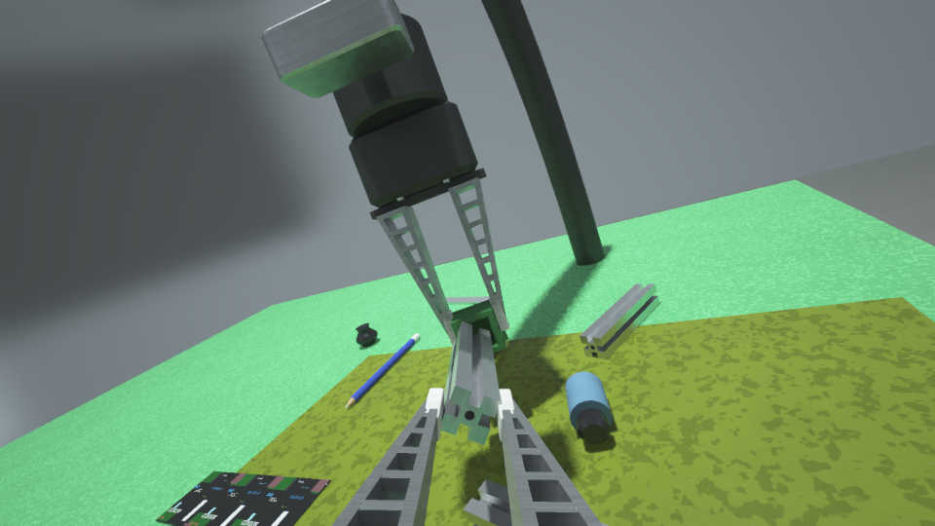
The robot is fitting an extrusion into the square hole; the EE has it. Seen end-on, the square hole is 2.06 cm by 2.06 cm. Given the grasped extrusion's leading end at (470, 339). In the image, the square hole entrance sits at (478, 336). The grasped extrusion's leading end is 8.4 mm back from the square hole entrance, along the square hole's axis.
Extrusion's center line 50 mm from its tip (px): (470, 367)
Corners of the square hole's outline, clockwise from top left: (459, 327), (486, 317), (497, 344), (469, 354)
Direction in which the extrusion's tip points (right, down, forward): [0.00, -0.09, 1.00]

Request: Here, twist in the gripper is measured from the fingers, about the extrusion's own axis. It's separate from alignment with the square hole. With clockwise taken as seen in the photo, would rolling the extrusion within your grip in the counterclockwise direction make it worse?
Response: No

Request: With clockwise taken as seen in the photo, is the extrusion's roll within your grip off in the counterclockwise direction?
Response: No
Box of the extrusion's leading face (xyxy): [451, 321, 489, 358]

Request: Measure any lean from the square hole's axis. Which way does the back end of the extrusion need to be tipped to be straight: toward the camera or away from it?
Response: The back end needs to be tipped away from the camera.

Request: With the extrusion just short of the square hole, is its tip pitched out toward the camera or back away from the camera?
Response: Back away from the camera
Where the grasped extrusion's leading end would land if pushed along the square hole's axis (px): (471, 335)

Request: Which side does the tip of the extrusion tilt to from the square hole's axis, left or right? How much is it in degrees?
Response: Left, 4°
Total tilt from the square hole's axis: 5°
